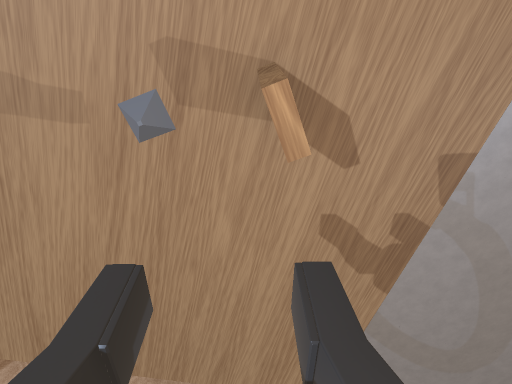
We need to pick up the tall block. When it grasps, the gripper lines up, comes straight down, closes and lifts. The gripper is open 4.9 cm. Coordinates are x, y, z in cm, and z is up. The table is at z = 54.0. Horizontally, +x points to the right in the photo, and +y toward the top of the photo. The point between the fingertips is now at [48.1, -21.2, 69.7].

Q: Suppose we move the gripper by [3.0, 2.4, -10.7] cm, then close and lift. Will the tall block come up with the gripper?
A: Yes.

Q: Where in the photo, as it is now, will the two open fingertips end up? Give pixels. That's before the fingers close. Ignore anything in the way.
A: [242, 128] and [321, 128]

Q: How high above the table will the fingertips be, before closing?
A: 4.9 cm

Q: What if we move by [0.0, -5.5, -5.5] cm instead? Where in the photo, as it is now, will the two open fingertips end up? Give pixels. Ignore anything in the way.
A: [191, 286] and [275, 284]
